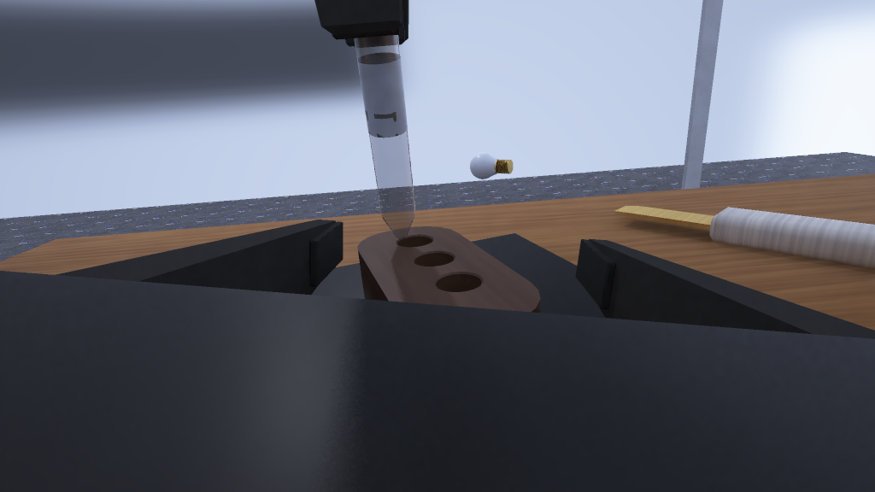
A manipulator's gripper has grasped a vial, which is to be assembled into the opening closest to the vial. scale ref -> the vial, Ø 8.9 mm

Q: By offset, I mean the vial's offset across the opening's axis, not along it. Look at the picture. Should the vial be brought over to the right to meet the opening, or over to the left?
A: right
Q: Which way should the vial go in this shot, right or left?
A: It should go right.
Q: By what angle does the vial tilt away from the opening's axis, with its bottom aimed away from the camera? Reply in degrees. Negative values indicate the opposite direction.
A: 18
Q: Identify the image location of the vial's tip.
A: [401, 238]
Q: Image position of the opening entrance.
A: [414, 240]
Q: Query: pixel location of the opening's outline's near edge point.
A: [415, 246]
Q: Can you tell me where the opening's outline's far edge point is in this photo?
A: [414, 235]
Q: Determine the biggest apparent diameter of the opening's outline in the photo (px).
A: 35 px
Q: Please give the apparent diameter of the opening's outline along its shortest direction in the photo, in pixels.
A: 11 px
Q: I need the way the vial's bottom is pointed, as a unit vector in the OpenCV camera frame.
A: [0.05, 0.79, 0.61]
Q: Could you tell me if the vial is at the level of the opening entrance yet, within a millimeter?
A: yes
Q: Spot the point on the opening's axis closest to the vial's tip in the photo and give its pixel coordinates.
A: [414, 237]
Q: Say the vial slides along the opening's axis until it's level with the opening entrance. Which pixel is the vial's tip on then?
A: [402, 241]
